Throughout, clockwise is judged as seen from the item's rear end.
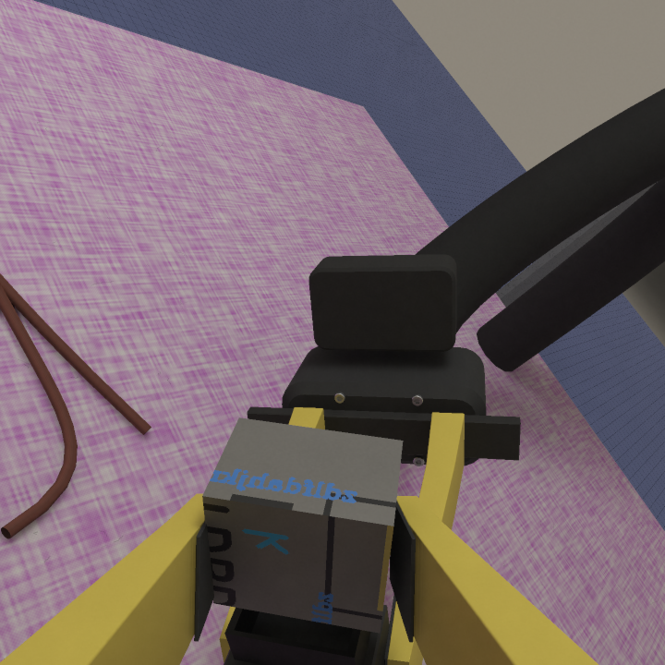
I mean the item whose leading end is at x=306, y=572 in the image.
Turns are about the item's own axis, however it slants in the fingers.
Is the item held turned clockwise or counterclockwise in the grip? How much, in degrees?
11° clockwise
